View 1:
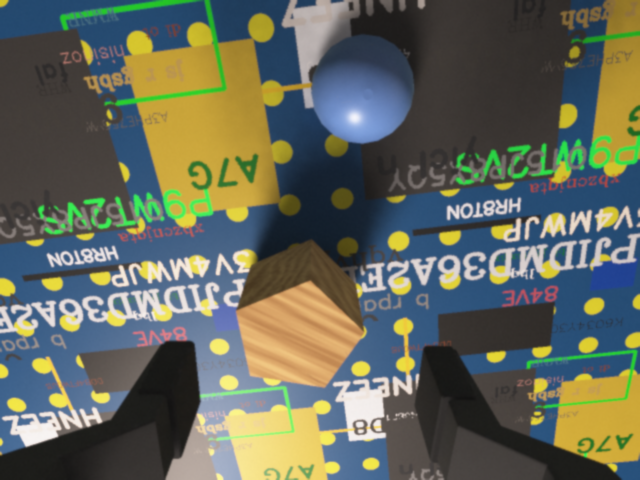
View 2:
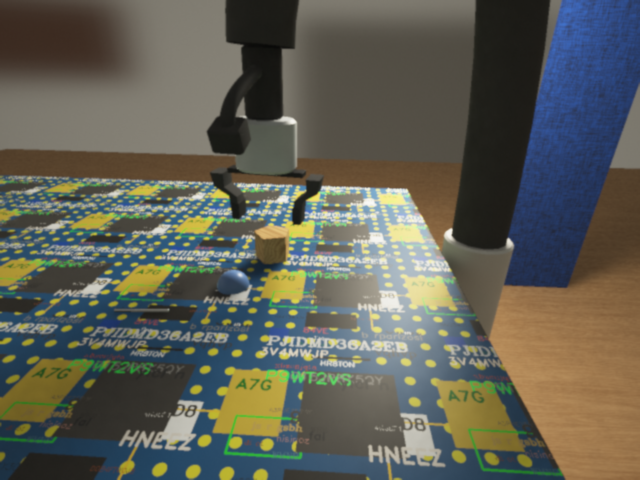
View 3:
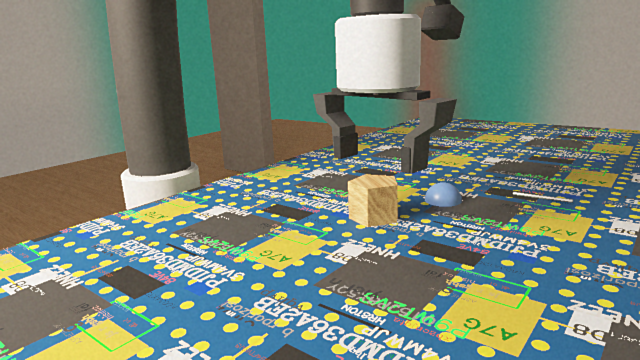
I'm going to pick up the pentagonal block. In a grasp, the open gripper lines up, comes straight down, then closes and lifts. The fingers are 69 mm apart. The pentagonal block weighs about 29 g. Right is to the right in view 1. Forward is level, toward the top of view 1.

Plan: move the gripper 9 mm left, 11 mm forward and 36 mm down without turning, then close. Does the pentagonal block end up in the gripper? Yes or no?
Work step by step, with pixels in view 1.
Open fingertips: (196, 286) and (376, 290)
Their height above the table: 18 mm
Way in: clear.
The fingers overlap it by 18 mm from their tips.
Width at the pads: 44 mm
Once gripped, the pads press on it head-on.
Weight: about 29 g
Center of mass: (299, 311), 10 mm horizontally from the middle of where it's gripped
The pads can hold that.
Answer: Yes
